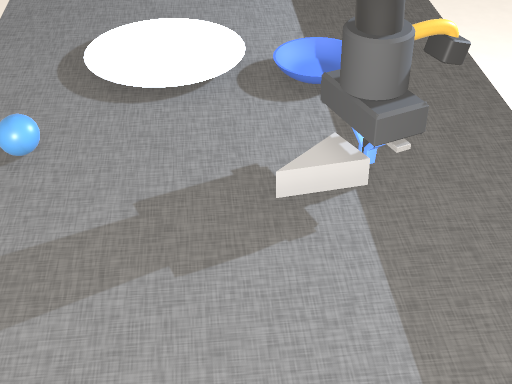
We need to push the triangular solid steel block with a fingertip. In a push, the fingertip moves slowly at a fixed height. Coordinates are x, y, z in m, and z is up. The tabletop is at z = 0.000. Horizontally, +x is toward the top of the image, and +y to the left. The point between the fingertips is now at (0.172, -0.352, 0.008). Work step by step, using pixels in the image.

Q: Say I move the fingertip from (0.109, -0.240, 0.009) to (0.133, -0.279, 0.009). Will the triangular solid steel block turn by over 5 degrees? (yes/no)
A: Center of mass: (326, 166)
Path: (252, 198) to (294, 183)
The line of the push goes through the center of mass.
That leaves almost no lever to turn it.
Answer: no
